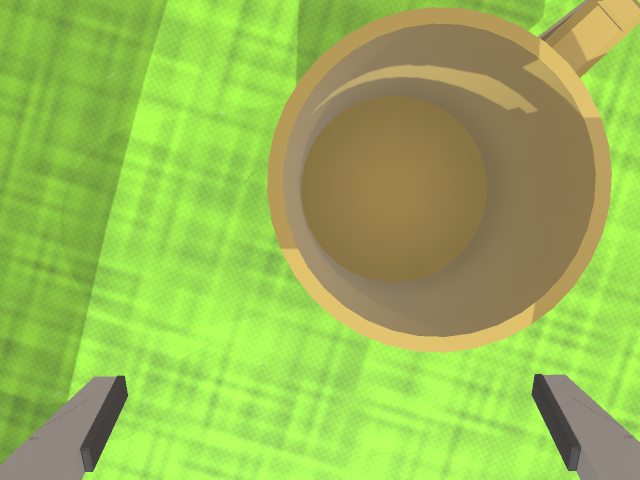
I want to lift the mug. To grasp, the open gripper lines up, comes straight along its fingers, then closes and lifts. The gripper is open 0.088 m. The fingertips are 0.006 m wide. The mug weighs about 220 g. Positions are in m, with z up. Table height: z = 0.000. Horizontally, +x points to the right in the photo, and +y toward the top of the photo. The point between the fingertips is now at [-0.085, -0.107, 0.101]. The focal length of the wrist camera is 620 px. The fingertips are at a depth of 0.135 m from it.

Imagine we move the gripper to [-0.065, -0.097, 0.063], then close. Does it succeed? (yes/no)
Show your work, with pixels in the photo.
Open fingertips: [241, 311] and [559, 309]
Their height above the table: 0.063 m
Way in: clear.
The fingers overlap it by 0.017 m from their tips.
They meet a corner or a slope.
That's too steep for friction to hold.
Answer: no

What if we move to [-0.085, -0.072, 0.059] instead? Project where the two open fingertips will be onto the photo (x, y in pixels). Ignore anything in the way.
[172, 219] and [485, 216]

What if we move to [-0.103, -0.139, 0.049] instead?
[126, 439] and [414, 438]

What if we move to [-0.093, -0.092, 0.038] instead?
[164, 279] and [441, 278]

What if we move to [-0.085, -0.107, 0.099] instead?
[130, 381] and [528, 380]

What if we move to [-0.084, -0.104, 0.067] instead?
[171, 338] and [496, 337]

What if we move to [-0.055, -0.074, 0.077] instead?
[273, 229] and [624, 226]
